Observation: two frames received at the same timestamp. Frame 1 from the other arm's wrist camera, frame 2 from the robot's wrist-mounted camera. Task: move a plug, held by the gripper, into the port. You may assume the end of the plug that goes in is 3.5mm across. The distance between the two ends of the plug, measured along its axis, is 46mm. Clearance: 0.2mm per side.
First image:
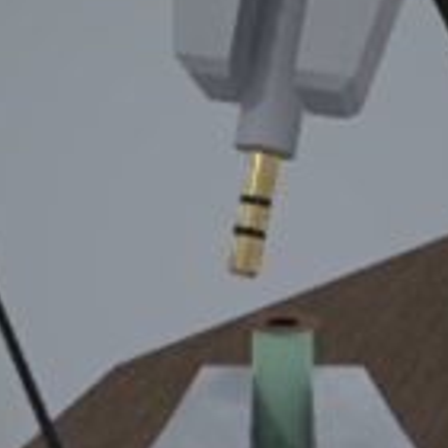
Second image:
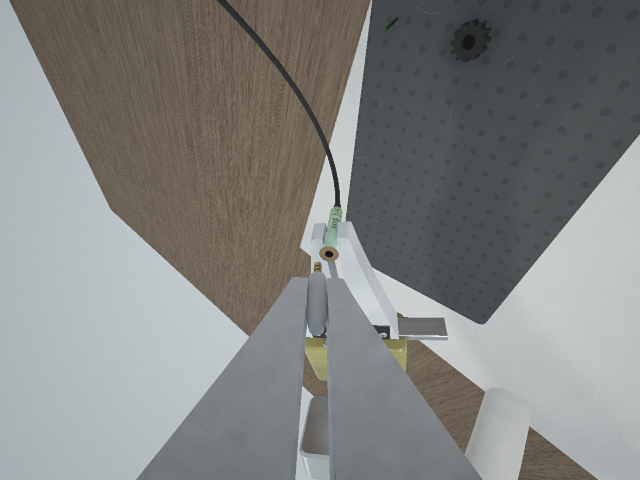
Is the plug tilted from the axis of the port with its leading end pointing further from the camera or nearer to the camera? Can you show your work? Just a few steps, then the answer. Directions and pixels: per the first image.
If it were straight, the plug would be seen about 77° from end-on
It's seen about 93° from end-on
Its tail end leans 93 - 77 = 16° further from the camera, so its leading end points nearer to the camera
=> nearer

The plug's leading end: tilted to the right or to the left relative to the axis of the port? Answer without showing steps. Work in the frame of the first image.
left

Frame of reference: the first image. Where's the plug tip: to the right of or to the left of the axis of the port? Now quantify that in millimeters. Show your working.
Leading end at [241, 275], port at [282, 322]
Gap along the axis ≈ 5.6 mm
Pushed straight in, it lands at [242, 325]
Its miss has a component of 40.3 px to the left
Scale that way ≈ 8.96 px/mm
Offset = 40.3 / 8.96 = 4.5 mm
=> 4.5 mm left

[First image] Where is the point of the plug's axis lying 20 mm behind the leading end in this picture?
[274, 99]

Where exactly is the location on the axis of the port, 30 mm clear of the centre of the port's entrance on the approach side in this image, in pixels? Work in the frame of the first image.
[282, 48]

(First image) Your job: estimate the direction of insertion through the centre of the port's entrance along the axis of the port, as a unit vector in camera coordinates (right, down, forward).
[0.00, 0.98, 0.21]

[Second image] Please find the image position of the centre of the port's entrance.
[329, 254]

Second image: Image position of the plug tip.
[317, 264]

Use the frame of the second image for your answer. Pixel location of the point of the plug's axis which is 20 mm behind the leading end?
[317, 286]

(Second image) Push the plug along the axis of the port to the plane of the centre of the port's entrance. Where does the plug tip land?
[319, 256]

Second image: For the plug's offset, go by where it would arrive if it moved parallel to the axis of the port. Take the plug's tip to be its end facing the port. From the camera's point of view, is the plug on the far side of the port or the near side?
The far side

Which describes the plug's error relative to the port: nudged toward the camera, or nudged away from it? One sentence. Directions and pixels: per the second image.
It's nudged away from the camera.
